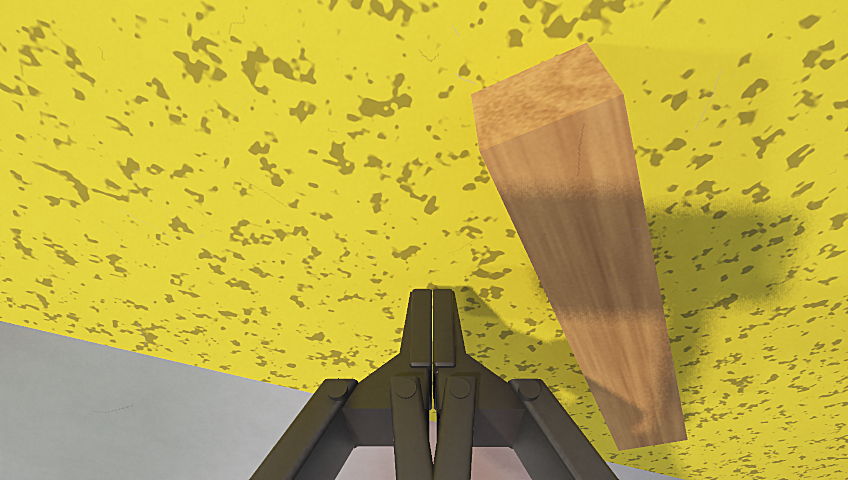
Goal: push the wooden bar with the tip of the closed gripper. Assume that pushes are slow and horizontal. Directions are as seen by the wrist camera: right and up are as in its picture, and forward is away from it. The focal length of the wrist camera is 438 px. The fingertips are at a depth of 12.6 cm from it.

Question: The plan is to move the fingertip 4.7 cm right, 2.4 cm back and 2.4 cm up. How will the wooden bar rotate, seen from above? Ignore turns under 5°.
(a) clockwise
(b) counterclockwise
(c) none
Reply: a

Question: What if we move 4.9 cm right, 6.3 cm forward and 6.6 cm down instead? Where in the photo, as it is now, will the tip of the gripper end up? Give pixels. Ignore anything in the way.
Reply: (541, 441)

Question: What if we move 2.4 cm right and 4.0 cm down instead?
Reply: (514, 452)
